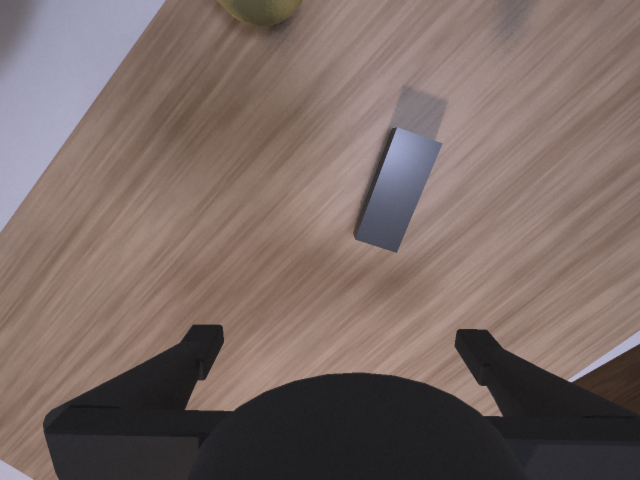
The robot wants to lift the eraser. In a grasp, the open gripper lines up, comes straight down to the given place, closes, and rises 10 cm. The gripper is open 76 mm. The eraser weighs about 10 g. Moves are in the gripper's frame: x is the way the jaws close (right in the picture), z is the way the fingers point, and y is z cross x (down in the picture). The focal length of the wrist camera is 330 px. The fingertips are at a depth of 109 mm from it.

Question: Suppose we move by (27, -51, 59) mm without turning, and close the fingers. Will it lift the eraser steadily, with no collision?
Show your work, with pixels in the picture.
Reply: Open fingertips: (311, 165) and (479, 167)
Their height above the table: 6 mm
Way in: clear.
The fingers overlap it by 5 mm from their tips.
Width at the pads: 22 mm
Once gripped, the pads press on it about 10° from head-on.
Weight: about 10 g
Center of mass: (394, 191), 12 mm horizontally from the middle of where it's gripped
The pads can hold that.
Answer: Yes.

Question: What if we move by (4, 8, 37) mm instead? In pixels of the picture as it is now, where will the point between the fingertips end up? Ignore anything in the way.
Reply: (343, 305)

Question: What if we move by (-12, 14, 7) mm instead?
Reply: (303, 359)

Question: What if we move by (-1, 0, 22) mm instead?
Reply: (334, 303)
